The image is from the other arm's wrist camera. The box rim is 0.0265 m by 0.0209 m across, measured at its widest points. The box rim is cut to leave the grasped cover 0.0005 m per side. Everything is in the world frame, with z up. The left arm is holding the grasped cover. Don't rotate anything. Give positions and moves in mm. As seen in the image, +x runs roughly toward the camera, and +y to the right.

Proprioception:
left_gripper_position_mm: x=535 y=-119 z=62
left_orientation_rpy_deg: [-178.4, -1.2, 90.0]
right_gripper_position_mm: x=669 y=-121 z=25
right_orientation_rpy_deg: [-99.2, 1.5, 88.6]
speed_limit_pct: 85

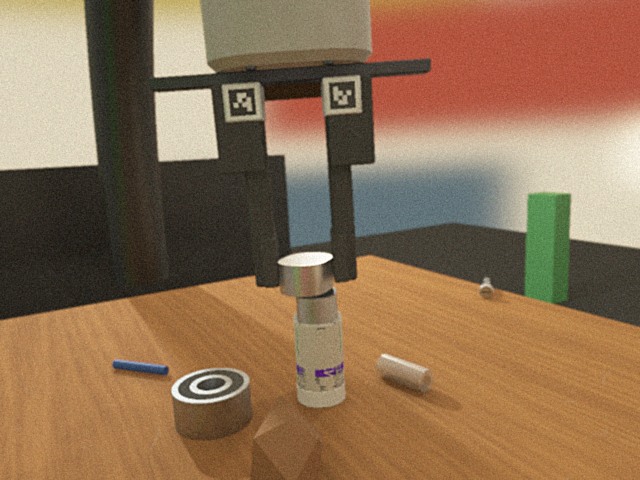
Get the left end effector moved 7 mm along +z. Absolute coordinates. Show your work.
Now at x=535 y=-119 z=62
Move by x=0 y=0 z=7
x: 535 + 0 = 535
y: -119 + 0 = -119
z: 62 + 7 = 69
So: x=535 y=-119 z=69
